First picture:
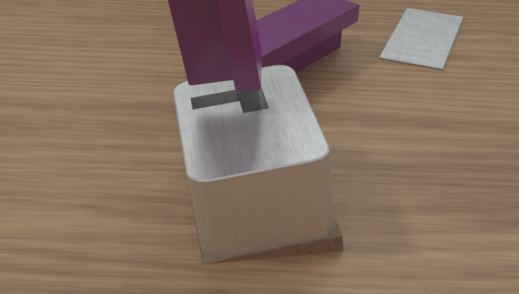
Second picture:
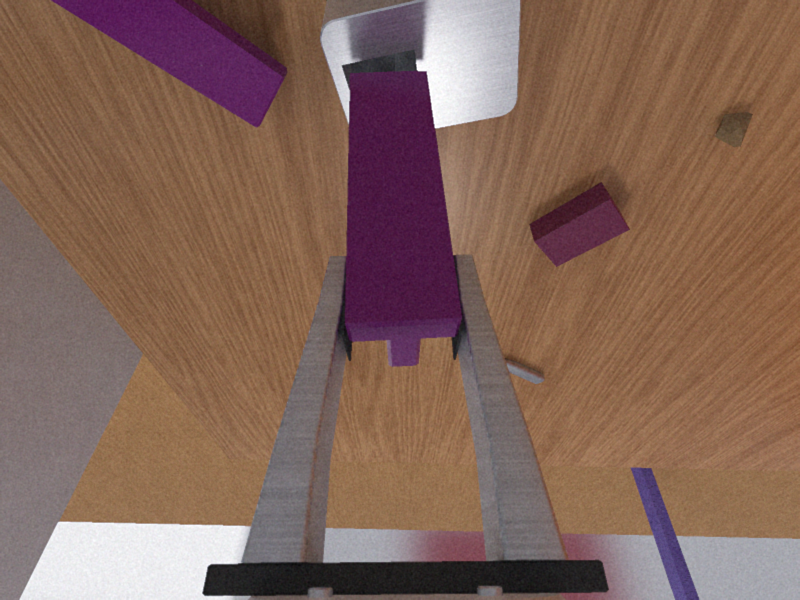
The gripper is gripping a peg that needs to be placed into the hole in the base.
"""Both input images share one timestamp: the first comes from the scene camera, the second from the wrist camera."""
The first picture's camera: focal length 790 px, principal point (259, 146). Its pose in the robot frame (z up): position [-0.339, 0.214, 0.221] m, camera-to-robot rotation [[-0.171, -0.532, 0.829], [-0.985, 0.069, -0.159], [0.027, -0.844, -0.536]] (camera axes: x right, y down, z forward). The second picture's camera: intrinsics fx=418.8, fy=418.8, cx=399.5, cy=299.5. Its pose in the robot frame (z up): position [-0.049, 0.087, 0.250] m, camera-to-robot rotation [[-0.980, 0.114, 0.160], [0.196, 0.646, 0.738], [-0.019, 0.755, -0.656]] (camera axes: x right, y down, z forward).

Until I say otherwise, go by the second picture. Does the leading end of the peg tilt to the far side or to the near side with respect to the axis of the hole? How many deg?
near side, 3°
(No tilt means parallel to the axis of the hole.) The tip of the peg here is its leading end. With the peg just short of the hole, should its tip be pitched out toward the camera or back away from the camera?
Back away from the camera
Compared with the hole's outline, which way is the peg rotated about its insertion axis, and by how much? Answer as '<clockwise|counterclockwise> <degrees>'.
clockwise 11
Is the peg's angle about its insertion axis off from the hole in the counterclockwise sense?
No.
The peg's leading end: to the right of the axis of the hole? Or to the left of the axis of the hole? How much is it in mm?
right, 1.9 mm
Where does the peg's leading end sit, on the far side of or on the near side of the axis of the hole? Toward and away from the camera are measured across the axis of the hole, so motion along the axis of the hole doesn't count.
near side
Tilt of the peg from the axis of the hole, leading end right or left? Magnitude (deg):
left, 2°
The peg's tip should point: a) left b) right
b
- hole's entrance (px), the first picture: (227, 97)
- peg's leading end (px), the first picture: (225, 76)
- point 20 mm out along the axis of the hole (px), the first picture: (221, 58)
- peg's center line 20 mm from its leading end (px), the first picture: (217, 37)
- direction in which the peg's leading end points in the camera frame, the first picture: [0.16, 0.80, 0.58]
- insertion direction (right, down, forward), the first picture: [0.11, 0.83, 0.55]
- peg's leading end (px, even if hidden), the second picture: (389, 105)
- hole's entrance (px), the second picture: (385, 92)
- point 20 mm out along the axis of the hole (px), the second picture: (385, 117)
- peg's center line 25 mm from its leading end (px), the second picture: (391, 141)
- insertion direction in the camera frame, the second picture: [-0.01, -0.84, 0.55]
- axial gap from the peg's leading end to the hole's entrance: 11.9 mm
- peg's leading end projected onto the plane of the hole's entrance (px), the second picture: (389, 90)
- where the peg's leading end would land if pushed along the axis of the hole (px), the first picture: (229, 99)
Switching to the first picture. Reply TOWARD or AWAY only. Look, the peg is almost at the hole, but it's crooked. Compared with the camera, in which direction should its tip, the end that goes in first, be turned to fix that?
TOWARD
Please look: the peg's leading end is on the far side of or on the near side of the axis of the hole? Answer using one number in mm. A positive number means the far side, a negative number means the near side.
-2.1
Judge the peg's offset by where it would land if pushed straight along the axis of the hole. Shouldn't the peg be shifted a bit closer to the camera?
No
